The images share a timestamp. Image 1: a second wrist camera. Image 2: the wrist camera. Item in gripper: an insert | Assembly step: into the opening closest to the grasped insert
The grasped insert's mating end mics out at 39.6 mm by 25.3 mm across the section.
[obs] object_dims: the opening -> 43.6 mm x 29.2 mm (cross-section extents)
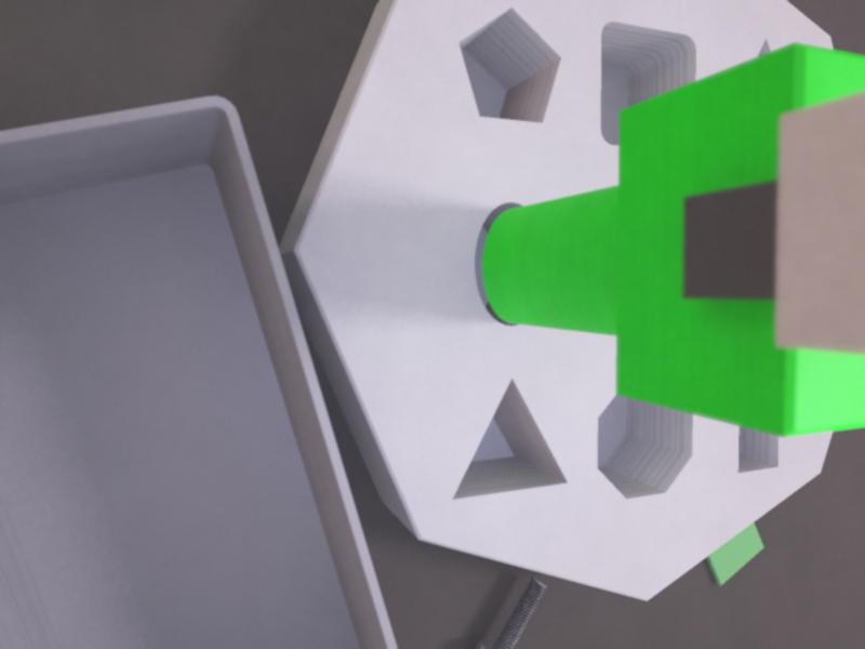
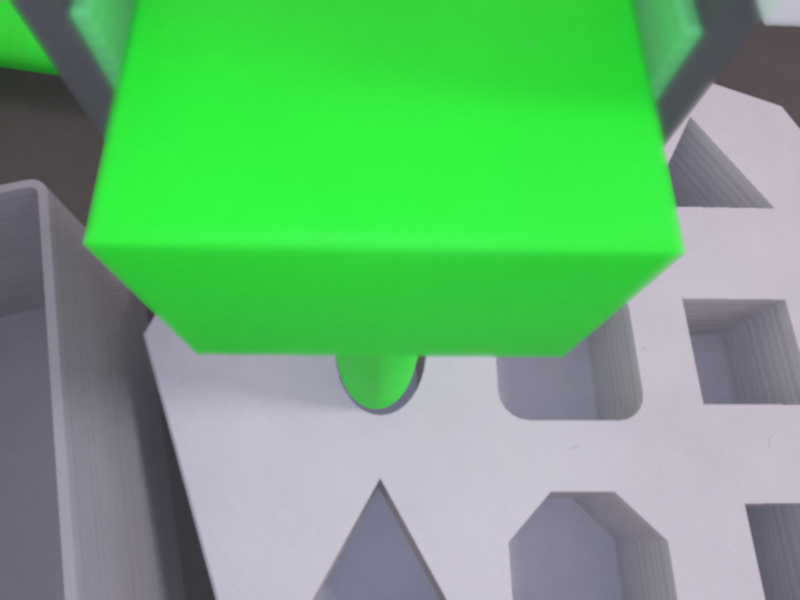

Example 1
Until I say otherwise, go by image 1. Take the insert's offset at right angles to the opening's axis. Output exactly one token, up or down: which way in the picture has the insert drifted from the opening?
down
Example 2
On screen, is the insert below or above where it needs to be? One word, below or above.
below
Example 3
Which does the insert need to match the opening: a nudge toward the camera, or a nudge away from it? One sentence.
It needs a nudge away from the camera.
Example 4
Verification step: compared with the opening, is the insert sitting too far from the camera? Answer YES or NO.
NO
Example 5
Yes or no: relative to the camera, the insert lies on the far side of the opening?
No
